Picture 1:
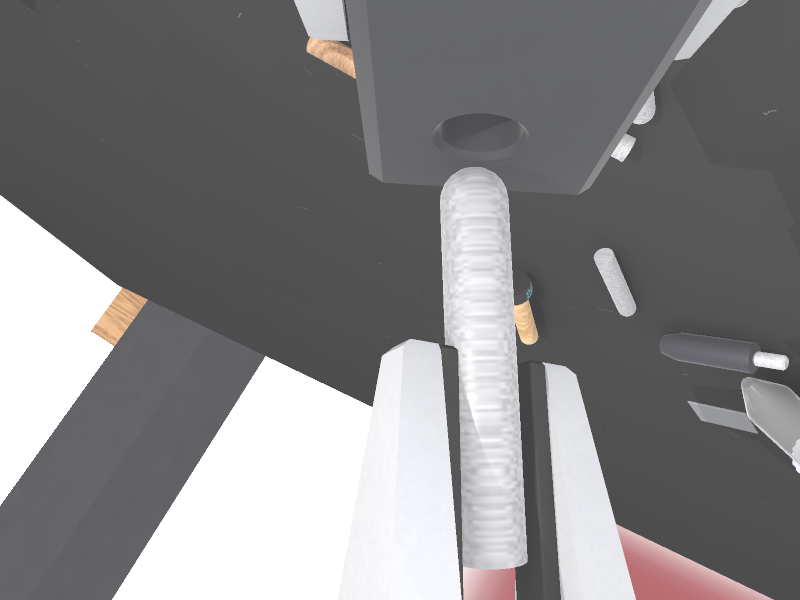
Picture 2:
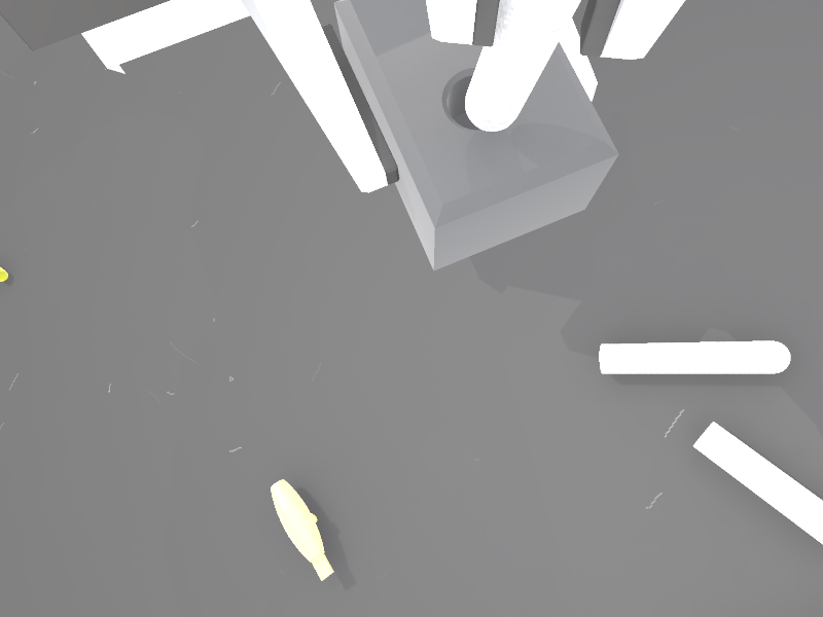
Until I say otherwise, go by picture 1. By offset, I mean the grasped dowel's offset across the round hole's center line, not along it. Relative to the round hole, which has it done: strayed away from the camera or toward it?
away

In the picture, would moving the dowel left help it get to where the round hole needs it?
No

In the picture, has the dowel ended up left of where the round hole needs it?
Yes

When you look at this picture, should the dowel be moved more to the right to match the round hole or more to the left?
right

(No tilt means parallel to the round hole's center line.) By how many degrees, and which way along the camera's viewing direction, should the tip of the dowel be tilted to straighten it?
5° away from the camera

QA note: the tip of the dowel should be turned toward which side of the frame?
Right

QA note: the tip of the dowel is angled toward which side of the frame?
Left
